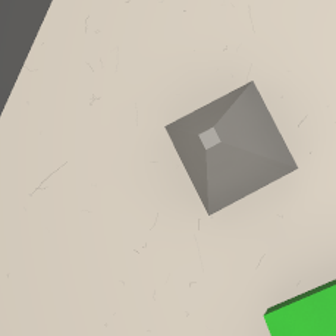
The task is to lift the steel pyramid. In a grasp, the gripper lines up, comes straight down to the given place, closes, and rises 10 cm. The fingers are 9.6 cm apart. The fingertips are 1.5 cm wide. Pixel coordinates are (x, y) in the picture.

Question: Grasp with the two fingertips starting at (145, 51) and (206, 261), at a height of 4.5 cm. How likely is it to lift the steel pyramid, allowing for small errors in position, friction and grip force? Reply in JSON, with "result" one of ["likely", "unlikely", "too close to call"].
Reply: {"result": "unlikely"}
